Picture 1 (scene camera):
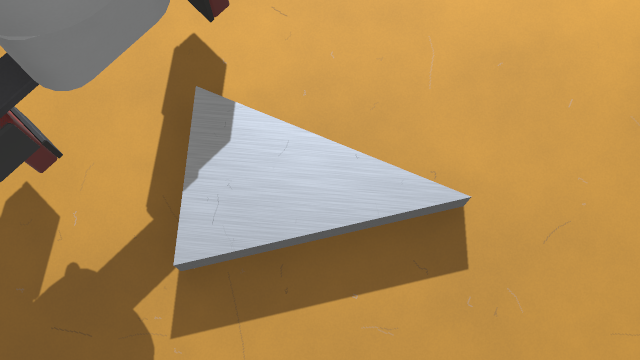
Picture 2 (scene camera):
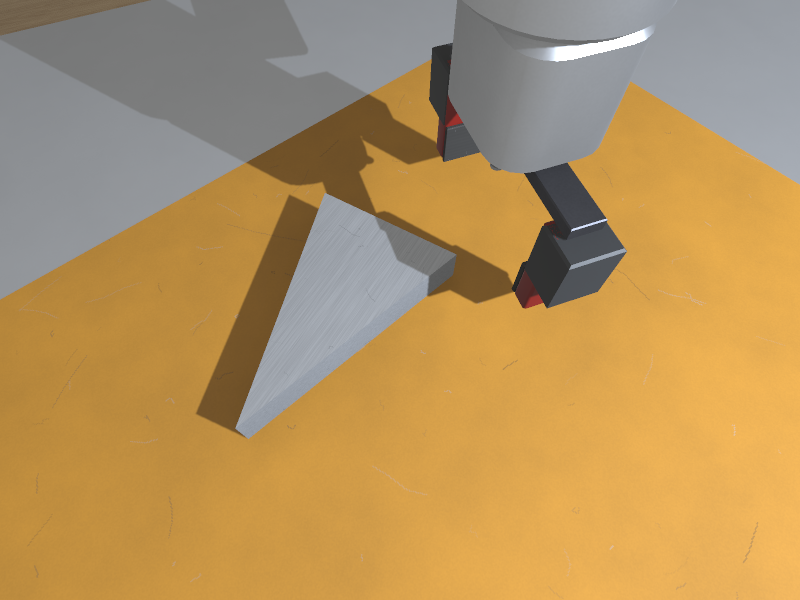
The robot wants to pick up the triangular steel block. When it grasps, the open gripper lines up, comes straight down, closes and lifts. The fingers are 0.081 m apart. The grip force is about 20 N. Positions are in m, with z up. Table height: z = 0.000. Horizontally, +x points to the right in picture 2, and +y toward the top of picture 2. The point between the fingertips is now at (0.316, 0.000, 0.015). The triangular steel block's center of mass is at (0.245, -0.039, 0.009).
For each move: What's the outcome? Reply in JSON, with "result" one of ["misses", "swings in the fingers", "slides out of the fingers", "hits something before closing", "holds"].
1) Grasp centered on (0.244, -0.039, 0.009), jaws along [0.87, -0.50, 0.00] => {"result": "holds"}
